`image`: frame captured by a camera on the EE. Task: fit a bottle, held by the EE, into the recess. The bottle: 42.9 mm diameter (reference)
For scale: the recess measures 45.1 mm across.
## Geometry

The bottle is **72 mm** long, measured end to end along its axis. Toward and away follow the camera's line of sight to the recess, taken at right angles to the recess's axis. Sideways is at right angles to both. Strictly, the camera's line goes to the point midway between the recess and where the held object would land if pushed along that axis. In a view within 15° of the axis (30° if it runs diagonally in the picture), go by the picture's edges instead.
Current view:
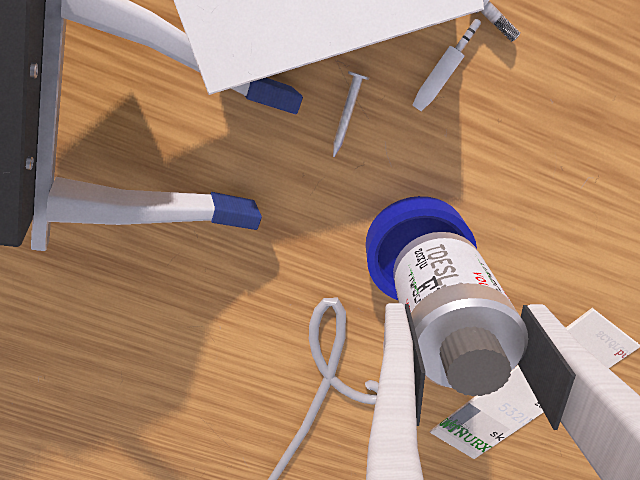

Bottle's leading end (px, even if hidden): (436, 269)
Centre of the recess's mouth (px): (421, 258)
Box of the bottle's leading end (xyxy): [396, 234, 476, 301]
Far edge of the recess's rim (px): (434, 292)
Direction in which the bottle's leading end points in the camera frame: [0.07, -0.45, 0.89]
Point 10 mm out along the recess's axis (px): (424, 268)
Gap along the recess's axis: 11.2 mm
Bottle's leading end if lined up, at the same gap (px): (425, 269)
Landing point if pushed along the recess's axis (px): (431, 258)
